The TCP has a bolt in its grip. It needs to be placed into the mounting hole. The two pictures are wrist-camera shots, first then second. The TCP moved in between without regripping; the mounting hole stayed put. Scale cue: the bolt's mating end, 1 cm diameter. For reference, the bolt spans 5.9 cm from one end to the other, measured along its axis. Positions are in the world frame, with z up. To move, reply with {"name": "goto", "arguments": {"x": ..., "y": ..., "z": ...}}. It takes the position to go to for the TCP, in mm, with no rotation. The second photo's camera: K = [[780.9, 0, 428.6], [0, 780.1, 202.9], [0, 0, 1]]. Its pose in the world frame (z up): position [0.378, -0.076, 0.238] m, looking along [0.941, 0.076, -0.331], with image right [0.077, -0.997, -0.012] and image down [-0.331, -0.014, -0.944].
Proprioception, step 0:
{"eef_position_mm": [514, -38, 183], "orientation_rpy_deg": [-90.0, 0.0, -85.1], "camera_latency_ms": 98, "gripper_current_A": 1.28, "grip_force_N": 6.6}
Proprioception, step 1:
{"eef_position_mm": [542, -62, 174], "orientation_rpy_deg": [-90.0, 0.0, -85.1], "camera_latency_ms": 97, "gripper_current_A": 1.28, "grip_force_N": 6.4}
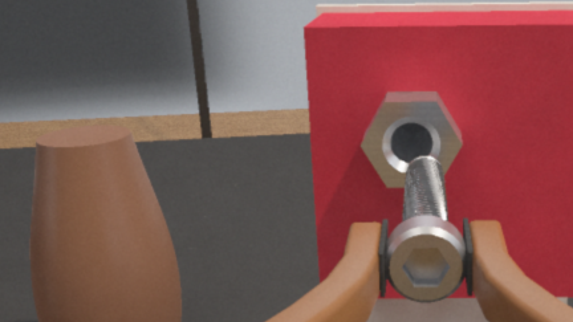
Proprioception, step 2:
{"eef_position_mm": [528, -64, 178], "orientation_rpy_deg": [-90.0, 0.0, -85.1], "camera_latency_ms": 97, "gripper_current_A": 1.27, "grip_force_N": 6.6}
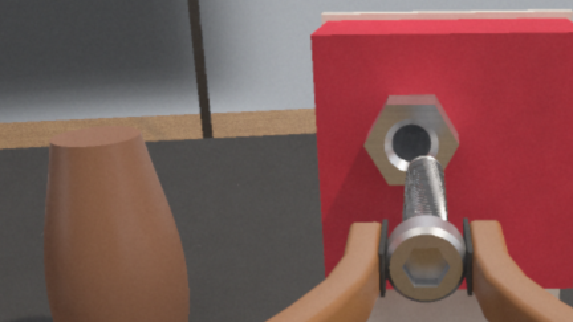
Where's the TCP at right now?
[528, -64, 178]
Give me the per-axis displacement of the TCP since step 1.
[-14, -2, 4]
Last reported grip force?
6.6 N
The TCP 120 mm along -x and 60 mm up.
{"name": "goto", "arguments": {"x": 408, "y": -64, "z": 238}}
